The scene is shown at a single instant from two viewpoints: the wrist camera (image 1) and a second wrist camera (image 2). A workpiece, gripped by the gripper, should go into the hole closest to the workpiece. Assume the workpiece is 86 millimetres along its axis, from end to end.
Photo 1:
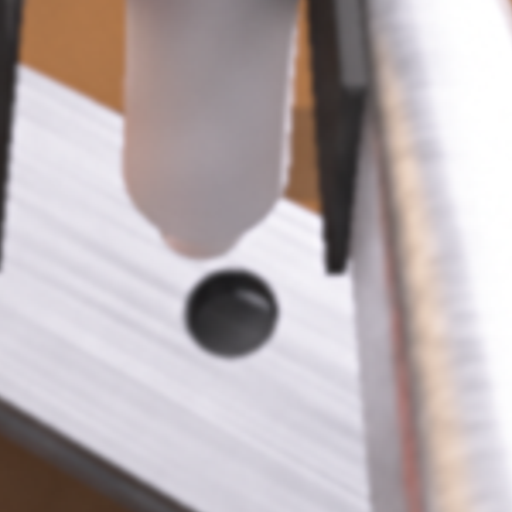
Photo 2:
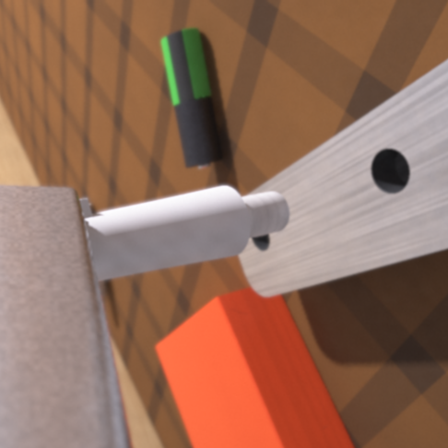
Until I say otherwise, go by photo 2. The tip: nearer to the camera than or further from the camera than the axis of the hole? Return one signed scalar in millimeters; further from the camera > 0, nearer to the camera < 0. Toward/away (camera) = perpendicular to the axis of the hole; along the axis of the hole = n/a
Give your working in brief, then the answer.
Photo 2: tip at (275, 211), hole at (389, 171)
Photo 1: tip at (201, 218), hole at (231, 312)
Let g be the gap along the axis, d the offset away from photo 2's camera, and s the offset downward in photo 2
s ≈ 2.1 mm
In photo 2 it looks 20.0 mm out along the axis: 0.72 g + 0.7 d - 0.01 s = 20.0
In photo 1 it looks -0.9 mm across the axis (right is positive): -0.63 d - 0.77 s = -0.9
Solving: g = 28.9 mm, d = -1.1 mm
=> -1.1
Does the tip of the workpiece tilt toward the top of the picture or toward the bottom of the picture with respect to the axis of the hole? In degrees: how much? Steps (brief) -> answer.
Tip at (275, 211)
30 mm back along its center line: (141, 238)
If it were straight, that would be at (137, 247)
The difference has a component of 8.1 px toward the top of the picture
At about 5.3 px/mm, that's 8.1 / 5.3 = 1.5 mm
Its back end leans asin(1.5 / 30) = 3° that way, so its tip points toward the bottom of the picture
=> 3 degrees down
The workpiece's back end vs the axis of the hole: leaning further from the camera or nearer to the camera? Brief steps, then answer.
Tip at (275, 211)
30 mm back along its center line: (141, 238)
If it were straight, that would be at (137, 247)
The difference has a component of 5.3 px nearer to the camera
At about 1.86 px/mm, that's 5.3 / 1.86 = 2.8 mm
Its back end leans asin(2.8 / 30) = 5° that way, so its tip points further from the camera
=> nearer
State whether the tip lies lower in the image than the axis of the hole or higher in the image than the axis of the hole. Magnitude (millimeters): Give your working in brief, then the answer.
Tip at (275, 211), hole at (389, 171)
Gap along the axis ≈ 29.0 mm
Pushed straight in, it lands at (396, 179)
Its miss has a component of 10.0 px toward the bottom of the picture
Scale that way ≈ 4.73 px/mm
Offset = 10.0 / 4.73 = 2.1 mm
=> 2.1 mm lower
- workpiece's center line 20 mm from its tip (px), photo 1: (206, 121)
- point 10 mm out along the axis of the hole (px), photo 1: (223, 275)
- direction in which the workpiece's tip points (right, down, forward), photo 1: [-0.01, 0.52, 0.86]
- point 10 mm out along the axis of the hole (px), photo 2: (349, 181)
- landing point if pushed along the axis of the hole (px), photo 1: (225, 334)
